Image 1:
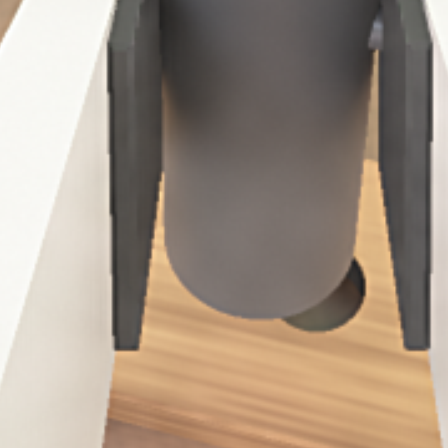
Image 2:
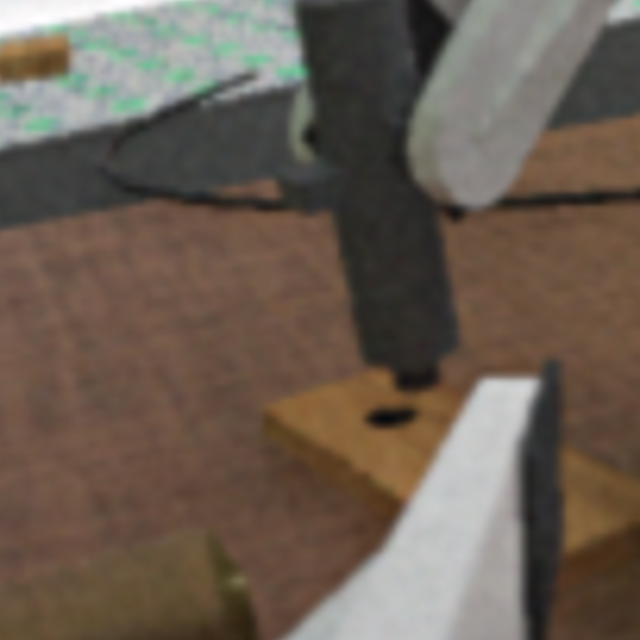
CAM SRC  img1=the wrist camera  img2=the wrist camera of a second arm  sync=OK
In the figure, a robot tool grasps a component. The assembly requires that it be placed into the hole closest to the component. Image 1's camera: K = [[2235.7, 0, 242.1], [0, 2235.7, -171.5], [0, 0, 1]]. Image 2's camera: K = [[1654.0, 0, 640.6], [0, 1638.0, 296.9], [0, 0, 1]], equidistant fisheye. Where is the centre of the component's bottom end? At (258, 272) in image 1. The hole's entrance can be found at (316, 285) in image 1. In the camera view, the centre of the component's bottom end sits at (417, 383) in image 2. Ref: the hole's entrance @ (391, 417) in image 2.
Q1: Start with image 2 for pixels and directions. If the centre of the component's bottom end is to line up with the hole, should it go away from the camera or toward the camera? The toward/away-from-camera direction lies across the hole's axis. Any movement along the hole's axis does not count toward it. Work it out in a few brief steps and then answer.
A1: Image 2: tip at (417, 383), hole at (391, 417)
Image 1: tip at (258, 272), hole at (316, 285)
Let g be the gap along the axis, d the offset away from image 2's camera, and s the offset to the right in image 2
s ≈ 4.4 mm
In image 2 it looks 4.4 mm out along the axis: 0.91 g + 0.41 d = 4.4
In image 1 it looks 0.8 mm out along the axis: 0.42 g - 0.6 d - 0.68 s = 0.8
Solving: g = 5.8 mm, d = -2.2 mm
Answer: Away
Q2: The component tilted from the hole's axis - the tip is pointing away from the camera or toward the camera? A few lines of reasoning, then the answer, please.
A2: If it were straight, the component would be seen about 67° from end-on
It's seen about 65° from end-on
Its top leans 67 - 65 = 2° toward the camera, so its tip points away from the camera
Answer: Away
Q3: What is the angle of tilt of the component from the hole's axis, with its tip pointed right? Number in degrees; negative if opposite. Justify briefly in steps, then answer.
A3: Tip at (417, 383)
50 mm back along its center line: (354, 45)
If it were straight, that would be at (383, 38)
The difference has a component of 29.5 px left
At about 7.57 px/mm, that's 29.5 / 7.57 = 3.9 mm
Its top leans asin(3.9 / 50) = 4° that way, so its tip points right
Answer: +4
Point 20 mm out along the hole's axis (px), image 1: (319, 167)
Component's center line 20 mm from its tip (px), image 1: (264, 128)
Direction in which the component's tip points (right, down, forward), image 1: [-0.02, 0.66, 0.75]
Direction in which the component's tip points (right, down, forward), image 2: [0.12, 0.91, 0.39]
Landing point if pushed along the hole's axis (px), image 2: (421, 419)
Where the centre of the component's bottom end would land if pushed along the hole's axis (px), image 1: (258, 304)
